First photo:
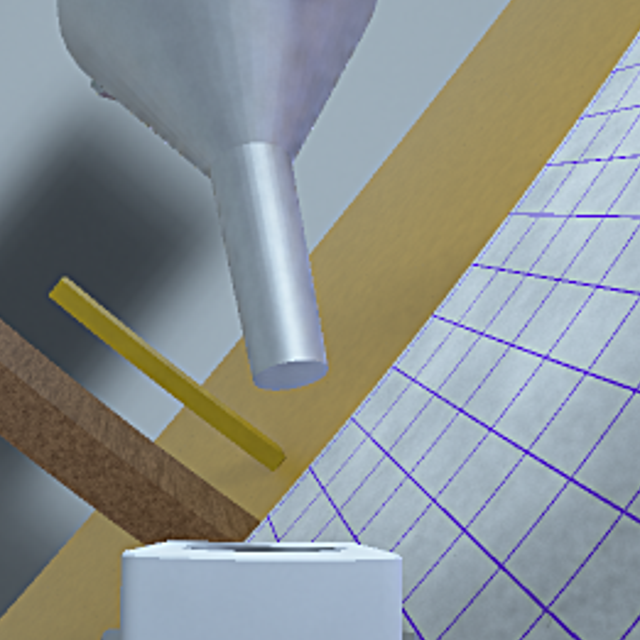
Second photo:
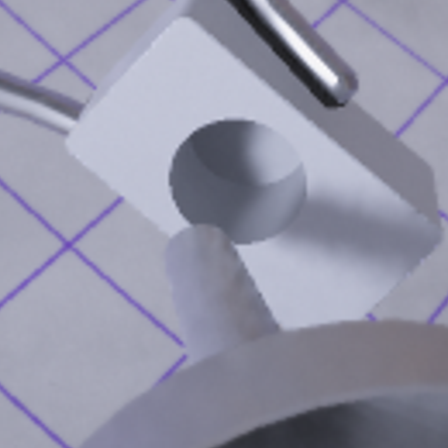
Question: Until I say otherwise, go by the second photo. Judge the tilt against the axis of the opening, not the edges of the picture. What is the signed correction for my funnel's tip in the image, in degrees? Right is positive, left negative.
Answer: 16°
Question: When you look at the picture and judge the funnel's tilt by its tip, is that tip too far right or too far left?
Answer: The tip is too far left.
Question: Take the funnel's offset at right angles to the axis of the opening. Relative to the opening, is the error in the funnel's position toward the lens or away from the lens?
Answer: Away from the lens
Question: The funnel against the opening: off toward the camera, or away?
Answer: away
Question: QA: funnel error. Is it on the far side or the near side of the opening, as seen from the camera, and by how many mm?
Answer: Far side, 2.1 mm
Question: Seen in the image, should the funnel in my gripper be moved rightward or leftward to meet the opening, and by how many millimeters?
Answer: Rightward, 2.7 mm
